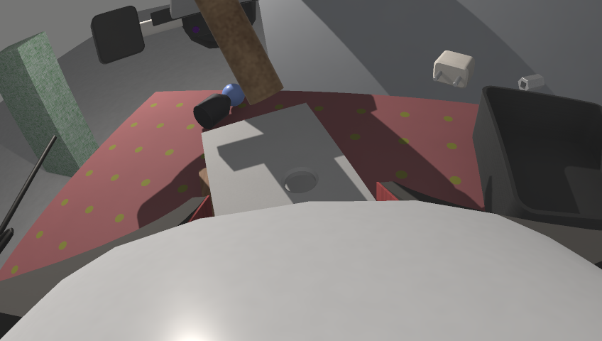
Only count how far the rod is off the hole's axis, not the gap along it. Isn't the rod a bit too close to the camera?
Yes
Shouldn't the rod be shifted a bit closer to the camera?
No
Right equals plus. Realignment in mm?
7.1 mm
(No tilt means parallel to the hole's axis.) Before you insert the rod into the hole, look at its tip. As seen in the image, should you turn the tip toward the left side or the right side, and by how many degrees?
The left side, 17.0 degrees
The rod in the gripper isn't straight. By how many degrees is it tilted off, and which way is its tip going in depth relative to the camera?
21.5°, tip toward the camera
